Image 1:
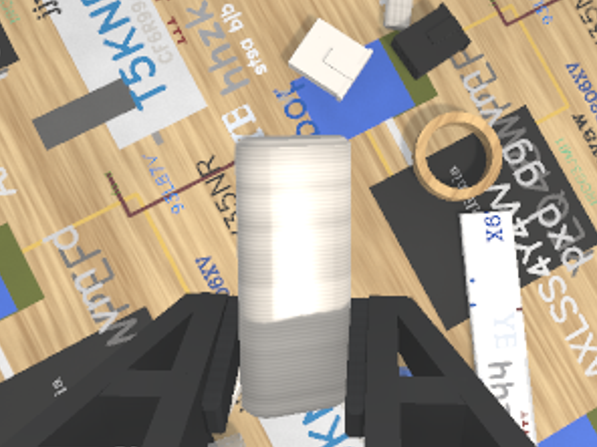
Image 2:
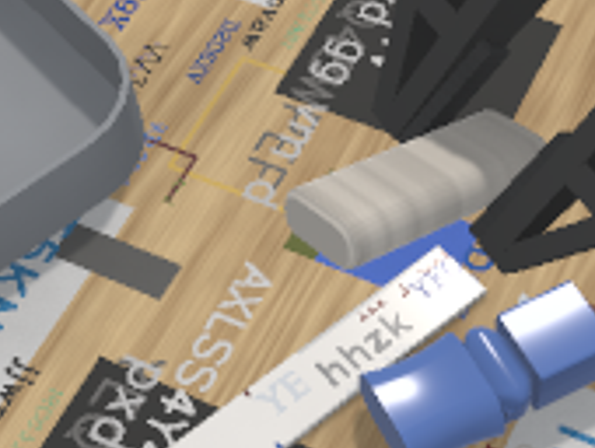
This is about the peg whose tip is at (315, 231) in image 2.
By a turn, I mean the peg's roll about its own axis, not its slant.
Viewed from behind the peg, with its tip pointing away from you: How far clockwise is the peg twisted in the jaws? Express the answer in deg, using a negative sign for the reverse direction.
+23
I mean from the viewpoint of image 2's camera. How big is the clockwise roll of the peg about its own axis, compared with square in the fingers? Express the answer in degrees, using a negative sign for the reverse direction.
-23
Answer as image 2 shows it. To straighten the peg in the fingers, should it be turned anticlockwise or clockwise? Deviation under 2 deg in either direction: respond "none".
clockwise
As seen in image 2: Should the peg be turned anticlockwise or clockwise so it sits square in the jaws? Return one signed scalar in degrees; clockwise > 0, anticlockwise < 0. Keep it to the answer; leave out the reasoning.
+23
